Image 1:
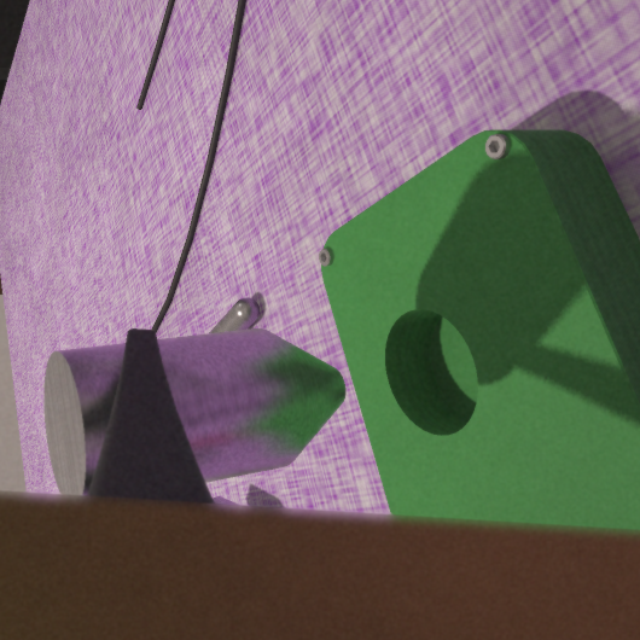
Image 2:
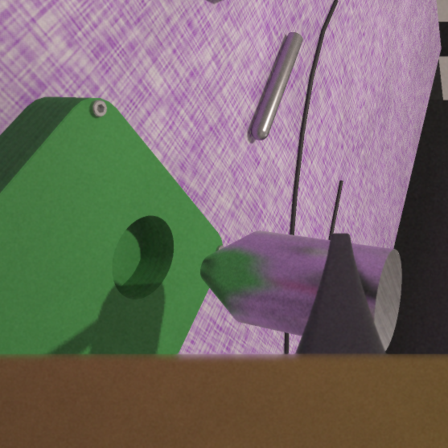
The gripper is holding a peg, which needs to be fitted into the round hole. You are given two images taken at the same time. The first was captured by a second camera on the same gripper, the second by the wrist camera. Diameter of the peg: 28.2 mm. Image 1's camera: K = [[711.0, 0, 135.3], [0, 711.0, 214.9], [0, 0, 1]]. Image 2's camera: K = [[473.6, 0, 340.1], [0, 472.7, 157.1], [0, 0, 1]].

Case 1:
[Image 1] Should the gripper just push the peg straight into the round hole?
Yes. It's lined up and straight, so guide it straight in.
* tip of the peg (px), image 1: (333,386)
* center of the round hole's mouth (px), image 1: (427,371)
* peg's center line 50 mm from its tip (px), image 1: (115,419)
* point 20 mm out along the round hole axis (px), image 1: (356,382)
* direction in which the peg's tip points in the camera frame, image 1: [0.93, -0.04, 0.36]
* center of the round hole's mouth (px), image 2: (145,256)
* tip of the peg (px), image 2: (208,267)
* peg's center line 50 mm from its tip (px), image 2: (353,293)
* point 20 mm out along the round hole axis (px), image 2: (193,265)
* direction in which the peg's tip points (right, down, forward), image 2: [-0.93, -0.06, 0.36]
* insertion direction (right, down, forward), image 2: [-0.93, -0.06, 0.36]
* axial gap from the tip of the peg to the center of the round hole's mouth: 26.0 mm
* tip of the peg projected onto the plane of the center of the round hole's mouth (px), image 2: (145,256)
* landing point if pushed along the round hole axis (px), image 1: (427,371)
